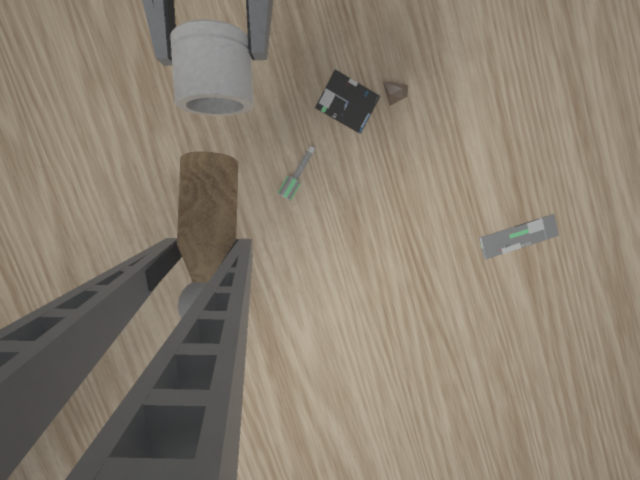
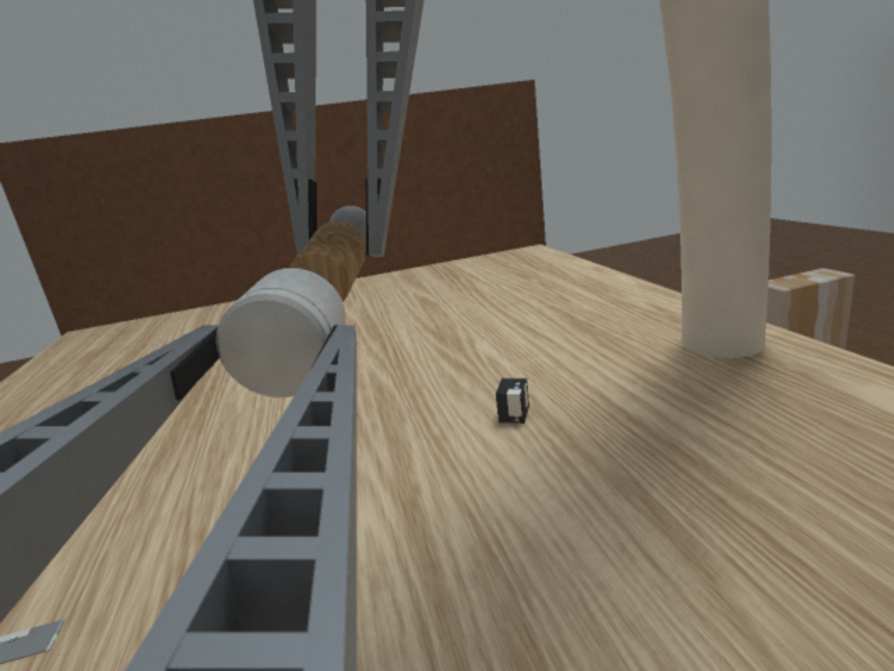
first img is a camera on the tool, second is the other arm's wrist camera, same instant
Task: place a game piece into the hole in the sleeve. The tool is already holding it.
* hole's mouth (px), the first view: (215, 106)
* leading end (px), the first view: (210, 159)
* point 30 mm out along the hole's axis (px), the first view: (220, 190)
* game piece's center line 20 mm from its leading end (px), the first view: (208, 216)
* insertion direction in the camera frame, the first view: [-0.04, -1.00, -0.05]
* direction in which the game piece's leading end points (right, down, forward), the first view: [0.01, -1.00, 0.08]
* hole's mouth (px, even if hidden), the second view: (297, 315)
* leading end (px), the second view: (318, 282)
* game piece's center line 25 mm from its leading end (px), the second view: (336, 252)
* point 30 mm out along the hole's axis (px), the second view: (320, 283)
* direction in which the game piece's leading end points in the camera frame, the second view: [-0.05, 0.50, -0.87]
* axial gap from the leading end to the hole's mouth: 19.2 mm
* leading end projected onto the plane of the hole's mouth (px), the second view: (303, 302)
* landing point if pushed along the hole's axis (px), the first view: (206, 103)
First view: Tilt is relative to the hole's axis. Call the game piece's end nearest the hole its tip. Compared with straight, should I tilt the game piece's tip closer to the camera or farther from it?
Closer to the camera.
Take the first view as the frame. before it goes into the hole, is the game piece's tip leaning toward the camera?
no
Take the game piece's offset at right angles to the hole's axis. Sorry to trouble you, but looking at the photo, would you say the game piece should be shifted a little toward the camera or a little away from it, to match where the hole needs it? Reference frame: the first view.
away
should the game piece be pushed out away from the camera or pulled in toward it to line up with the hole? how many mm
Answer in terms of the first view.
pushed out away from the camera, 3.0 mm
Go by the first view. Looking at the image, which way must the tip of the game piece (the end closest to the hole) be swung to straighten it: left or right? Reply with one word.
left
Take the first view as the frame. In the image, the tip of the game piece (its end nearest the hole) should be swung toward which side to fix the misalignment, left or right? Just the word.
left
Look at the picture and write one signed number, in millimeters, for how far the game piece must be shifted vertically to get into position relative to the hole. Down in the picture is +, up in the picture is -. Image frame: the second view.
+3.7 mm
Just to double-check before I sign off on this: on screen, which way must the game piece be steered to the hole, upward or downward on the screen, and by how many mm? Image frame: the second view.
Downward, 3.7 mm
